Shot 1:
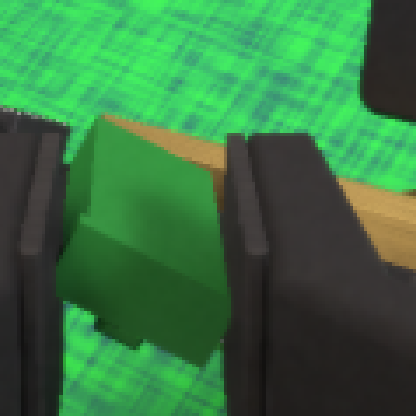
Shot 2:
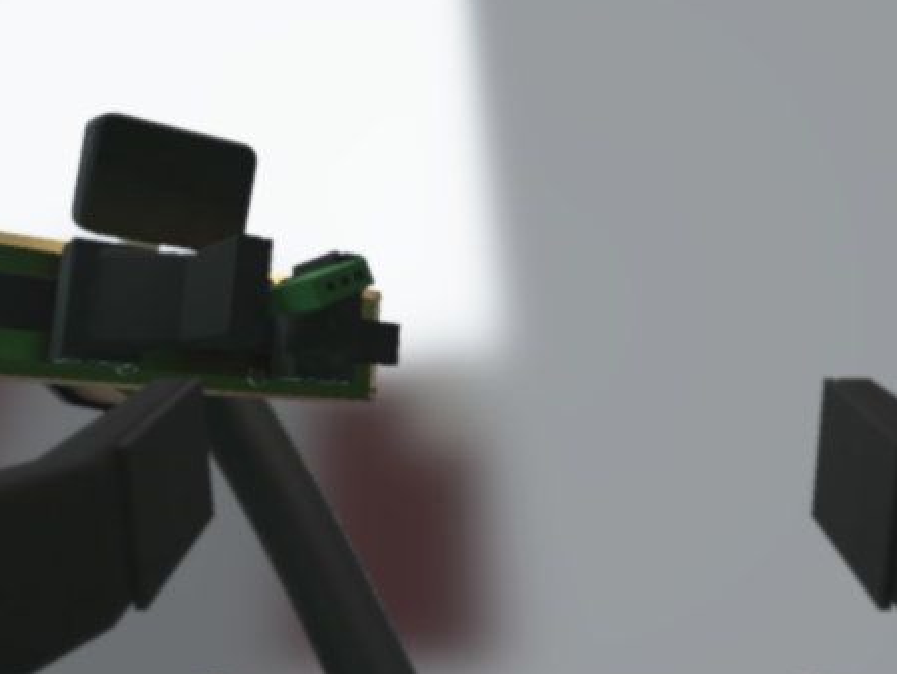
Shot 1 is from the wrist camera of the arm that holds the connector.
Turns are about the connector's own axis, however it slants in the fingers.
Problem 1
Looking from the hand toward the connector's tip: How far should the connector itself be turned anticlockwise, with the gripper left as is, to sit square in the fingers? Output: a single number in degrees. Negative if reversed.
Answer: 28
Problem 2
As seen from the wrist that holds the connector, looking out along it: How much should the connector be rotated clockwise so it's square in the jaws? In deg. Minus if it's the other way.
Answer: -28
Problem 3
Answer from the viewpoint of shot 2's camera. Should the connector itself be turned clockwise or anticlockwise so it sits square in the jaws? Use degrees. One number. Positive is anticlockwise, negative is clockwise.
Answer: -28
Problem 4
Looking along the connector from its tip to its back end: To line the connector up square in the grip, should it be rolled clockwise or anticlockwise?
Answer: clockwise
